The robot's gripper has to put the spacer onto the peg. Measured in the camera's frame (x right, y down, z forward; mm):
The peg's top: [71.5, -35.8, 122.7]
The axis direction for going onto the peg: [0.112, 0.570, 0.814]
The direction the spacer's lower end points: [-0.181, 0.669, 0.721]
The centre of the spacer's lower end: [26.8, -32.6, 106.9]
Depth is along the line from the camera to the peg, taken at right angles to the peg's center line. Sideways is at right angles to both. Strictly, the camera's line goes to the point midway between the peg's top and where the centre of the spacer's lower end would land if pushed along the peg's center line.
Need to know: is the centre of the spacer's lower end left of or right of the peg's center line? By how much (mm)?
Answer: Left, 35.0 mm
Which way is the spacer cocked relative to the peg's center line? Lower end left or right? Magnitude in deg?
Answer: Left, 12°
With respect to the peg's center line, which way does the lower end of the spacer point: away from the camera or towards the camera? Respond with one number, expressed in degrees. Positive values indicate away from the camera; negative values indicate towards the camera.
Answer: -14
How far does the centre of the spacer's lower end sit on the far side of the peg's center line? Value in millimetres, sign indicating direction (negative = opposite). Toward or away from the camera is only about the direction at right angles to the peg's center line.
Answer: -27.9
